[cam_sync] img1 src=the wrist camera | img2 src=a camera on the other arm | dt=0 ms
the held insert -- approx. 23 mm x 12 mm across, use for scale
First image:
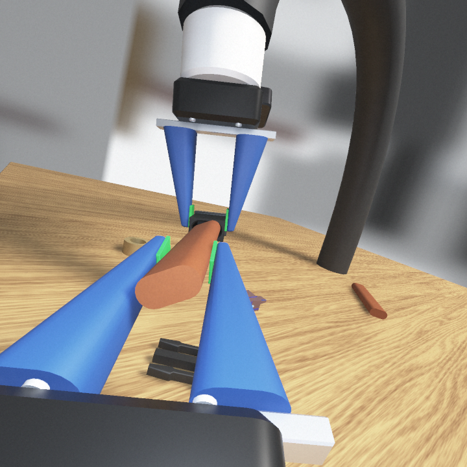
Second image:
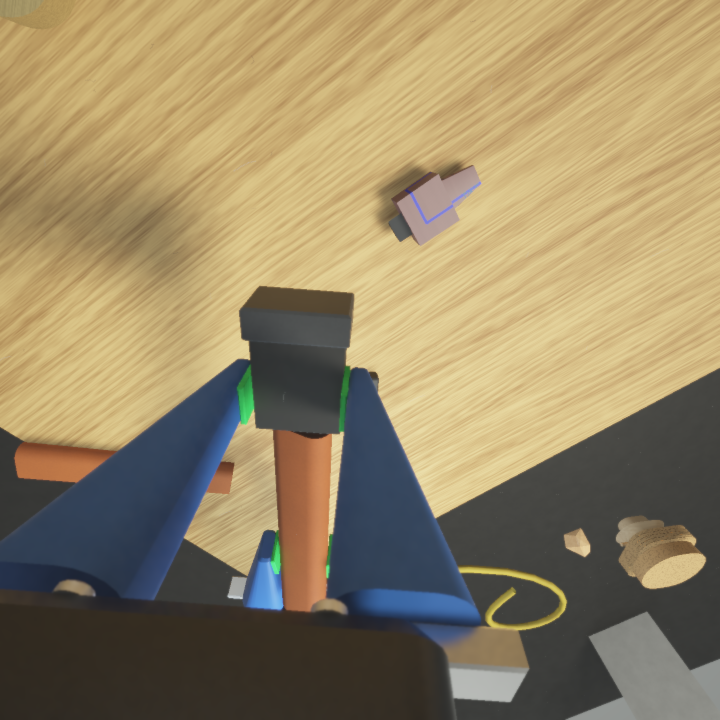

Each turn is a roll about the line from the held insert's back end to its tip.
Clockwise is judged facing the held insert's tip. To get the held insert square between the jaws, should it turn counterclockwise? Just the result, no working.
yes

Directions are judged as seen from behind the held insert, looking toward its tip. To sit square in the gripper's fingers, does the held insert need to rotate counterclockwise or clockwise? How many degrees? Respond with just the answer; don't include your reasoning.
clockwise, 25 deg

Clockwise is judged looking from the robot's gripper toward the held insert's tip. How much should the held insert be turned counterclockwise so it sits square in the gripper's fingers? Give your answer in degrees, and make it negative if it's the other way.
-25

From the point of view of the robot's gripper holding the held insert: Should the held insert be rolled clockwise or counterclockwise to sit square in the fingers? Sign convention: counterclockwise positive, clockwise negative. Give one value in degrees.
-25

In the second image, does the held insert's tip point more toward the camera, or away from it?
toward
